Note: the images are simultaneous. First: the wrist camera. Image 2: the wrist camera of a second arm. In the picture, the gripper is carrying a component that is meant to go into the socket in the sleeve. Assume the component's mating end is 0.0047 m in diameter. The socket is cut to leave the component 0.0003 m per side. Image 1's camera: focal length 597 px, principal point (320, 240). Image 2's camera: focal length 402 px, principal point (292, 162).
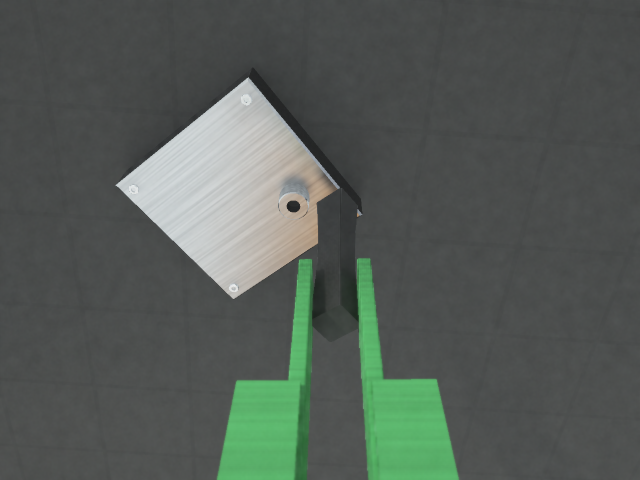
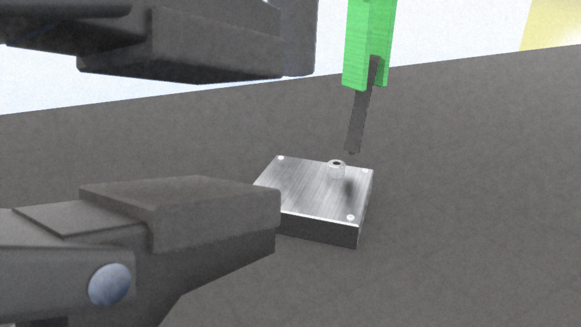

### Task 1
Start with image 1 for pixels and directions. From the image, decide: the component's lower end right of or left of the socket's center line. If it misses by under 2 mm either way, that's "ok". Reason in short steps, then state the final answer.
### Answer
Leading end at (337, 198), socket at (293, 206)
Gap along the axis ≈ 1.2 mm
Pushed straight in, it lands at (337, 196)
Its miss has a component of 43.4 px right
Scale that way ≈ 2.6 px/mm
Offset = 43.4 / 2.6 = 16.7 mm
Answer: right
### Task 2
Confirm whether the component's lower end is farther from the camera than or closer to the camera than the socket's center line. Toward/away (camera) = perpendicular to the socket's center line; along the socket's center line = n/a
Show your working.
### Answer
Image 1: leading end at (337, 198), socket at (293, 206)
Image 2: leading end at (351, 153), socket at (336, 163)
Let g be the gap along the axis, d the offset away from image 1's camera, and s the offset to the right in image 1
s ≈ 16.7 mm
In image 1 it looks -5.2 mm out along the axis: 0.45 g + 0.89 d - 0.07 s = -5.2
In image 2 it looks 7.4 mm out along the axis: 0.9 g - 0.33 d + 0.28 s = 7.4
Solving: g = 1.2 mm, d = -5.1 mm
Answer: closer
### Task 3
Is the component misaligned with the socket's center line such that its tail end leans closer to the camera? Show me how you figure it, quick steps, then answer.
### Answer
If it were straight, the component would be seen about 26° from end-on
It's seen about 34° from end-on
Its tail end leans 34 - 26 = 8° farther from the camera, so its leading end points closer to the camera
Answer: no
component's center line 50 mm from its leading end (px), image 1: (335, 286)
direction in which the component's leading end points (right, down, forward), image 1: [0.03, -0.61, 0.79]
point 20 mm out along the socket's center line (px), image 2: (339, 134)
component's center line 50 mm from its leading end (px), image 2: (365, 83)
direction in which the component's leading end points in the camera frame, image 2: [-0.09, 0.84, 0.54]
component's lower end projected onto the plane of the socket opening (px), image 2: (351, 155)
